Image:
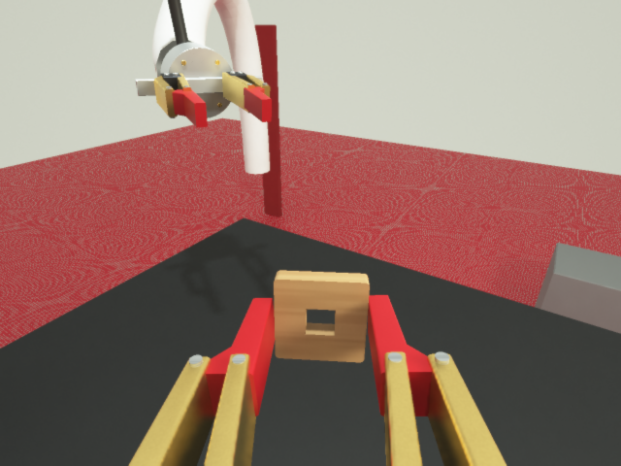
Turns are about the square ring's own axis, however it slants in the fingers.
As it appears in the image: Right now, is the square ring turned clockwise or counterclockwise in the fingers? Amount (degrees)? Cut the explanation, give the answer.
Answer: Clockwise, 4°
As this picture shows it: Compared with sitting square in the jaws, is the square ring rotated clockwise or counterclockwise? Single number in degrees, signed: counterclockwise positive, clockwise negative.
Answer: -4
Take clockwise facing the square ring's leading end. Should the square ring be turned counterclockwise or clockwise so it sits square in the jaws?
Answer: Clockwise
